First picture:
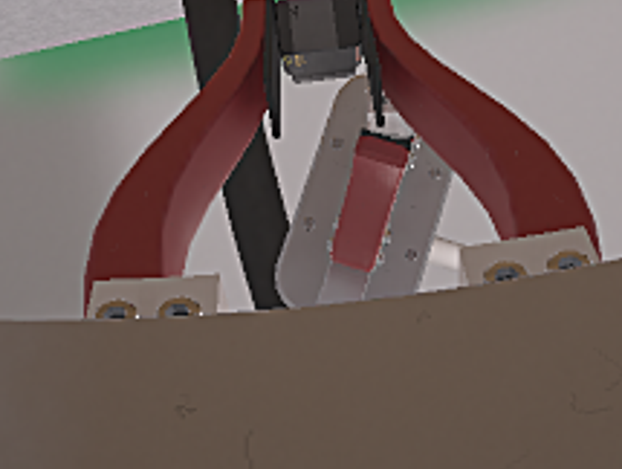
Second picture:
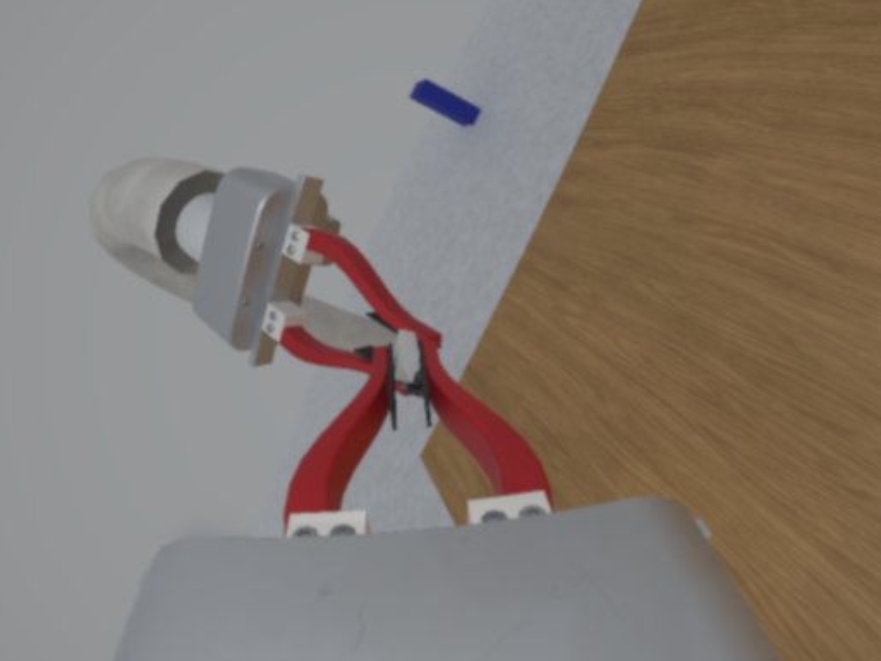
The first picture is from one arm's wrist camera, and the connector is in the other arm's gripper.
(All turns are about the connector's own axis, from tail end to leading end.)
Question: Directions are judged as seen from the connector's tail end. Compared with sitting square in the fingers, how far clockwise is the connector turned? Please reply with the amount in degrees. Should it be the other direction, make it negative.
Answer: 19
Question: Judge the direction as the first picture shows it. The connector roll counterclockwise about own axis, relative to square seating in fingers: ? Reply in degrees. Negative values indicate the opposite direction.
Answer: 19
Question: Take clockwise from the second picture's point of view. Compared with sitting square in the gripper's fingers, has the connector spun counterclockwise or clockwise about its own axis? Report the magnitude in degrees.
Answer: 19 degrees clockwise
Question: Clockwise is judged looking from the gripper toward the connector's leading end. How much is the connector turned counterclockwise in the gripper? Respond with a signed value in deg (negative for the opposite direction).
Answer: -19
